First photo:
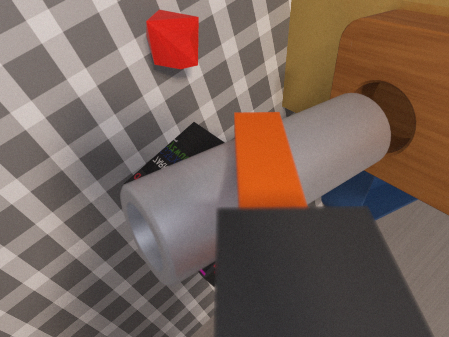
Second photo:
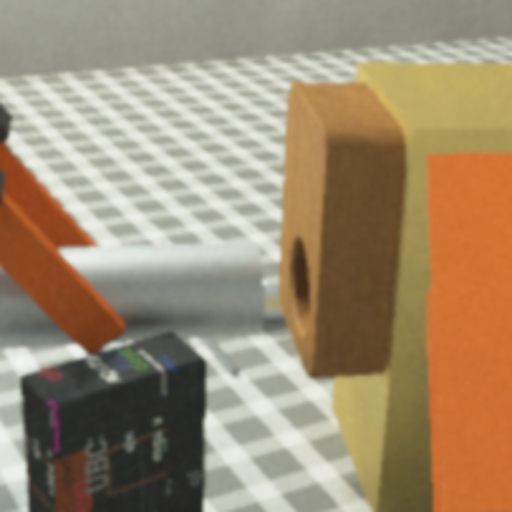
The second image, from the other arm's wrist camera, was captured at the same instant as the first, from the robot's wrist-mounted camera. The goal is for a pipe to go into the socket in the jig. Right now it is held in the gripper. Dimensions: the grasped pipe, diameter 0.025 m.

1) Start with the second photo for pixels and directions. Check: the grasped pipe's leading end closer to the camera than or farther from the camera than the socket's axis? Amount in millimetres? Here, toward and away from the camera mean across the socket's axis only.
0.0 mm

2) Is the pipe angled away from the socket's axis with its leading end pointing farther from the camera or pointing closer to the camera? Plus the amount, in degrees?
0°
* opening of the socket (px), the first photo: (375, 119)
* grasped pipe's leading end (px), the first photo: (354, 130)
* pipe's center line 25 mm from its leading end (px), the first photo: (302, 156)
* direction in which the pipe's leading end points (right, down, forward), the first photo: [0.80, -0.36, 0.48]
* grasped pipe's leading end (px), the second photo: (256, 288)
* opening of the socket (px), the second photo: (299, 286)
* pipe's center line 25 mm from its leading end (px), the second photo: (162, 292)
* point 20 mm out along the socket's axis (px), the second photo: (226, 289)
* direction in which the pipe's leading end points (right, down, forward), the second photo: [0.96, -0.04, 0.28]
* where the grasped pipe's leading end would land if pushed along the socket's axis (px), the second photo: (299, 286)
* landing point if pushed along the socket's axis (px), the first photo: (375, 119)

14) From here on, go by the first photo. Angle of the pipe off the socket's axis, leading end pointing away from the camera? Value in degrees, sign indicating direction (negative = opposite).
0
